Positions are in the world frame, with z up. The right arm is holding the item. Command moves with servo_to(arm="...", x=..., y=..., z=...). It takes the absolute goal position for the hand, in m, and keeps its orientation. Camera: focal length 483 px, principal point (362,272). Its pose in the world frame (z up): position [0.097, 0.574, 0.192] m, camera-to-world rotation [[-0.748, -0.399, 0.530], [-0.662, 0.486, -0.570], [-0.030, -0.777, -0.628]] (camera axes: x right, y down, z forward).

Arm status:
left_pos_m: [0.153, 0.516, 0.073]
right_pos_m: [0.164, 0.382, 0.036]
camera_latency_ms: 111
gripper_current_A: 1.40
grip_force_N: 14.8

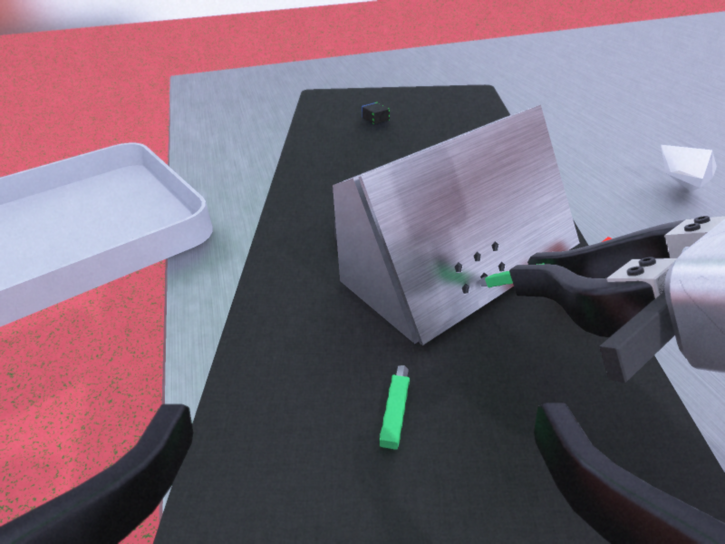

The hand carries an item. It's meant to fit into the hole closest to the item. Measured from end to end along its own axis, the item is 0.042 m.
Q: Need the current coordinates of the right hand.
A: [0.164, 0.382, 0.036]
